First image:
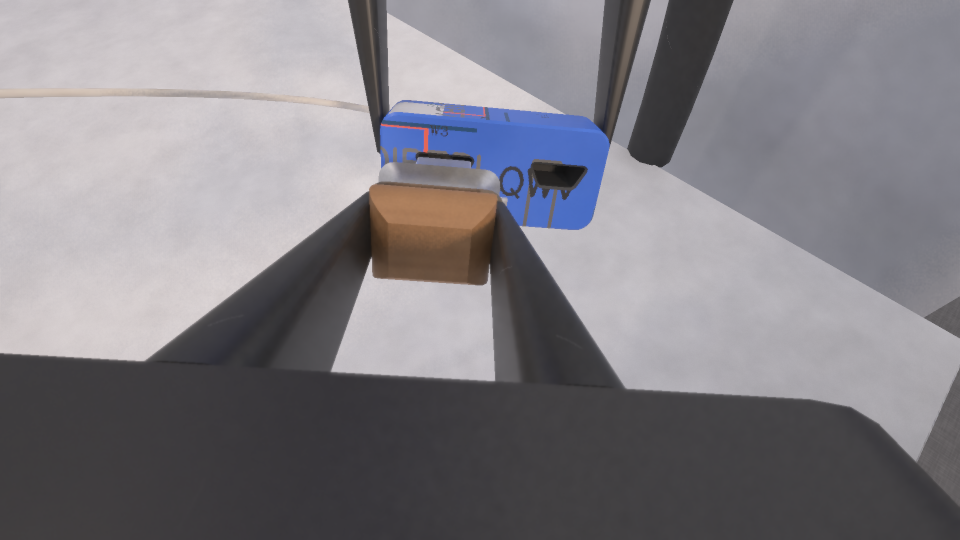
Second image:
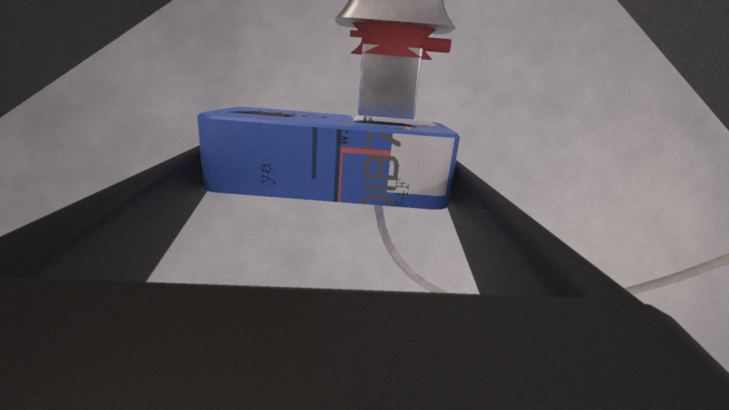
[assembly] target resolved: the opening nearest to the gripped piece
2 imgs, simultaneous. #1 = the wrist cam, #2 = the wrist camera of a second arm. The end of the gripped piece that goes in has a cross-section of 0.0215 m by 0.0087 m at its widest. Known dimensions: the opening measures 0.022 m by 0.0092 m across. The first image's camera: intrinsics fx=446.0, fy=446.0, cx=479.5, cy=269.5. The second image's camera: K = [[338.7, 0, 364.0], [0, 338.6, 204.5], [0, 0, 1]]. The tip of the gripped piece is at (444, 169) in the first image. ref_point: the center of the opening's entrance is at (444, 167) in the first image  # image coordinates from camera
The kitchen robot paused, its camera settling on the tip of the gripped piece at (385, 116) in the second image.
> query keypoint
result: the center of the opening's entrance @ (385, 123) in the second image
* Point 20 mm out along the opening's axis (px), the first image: (441, 183)
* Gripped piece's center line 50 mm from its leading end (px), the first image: (435, 219)
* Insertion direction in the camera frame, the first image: [-0.01, -0.51, 0.86]
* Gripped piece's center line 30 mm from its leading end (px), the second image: (393, 30)
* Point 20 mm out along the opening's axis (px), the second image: (390, 68)
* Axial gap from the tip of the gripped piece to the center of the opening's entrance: 2.6 mm
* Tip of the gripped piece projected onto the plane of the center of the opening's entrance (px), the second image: (385, 123)
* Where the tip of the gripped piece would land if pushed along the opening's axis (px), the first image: (444, 167)
